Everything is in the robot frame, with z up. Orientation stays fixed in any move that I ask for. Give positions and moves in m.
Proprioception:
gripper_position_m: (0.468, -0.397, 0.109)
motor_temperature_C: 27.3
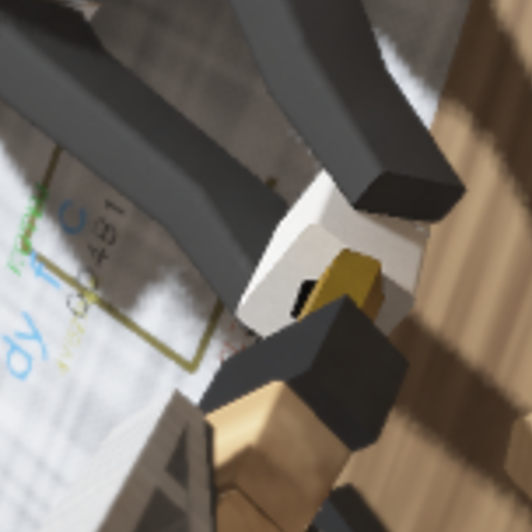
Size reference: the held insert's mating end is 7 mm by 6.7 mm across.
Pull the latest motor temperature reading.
27.3 C
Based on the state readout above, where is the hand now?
(0.468, -0.397, 0.109)
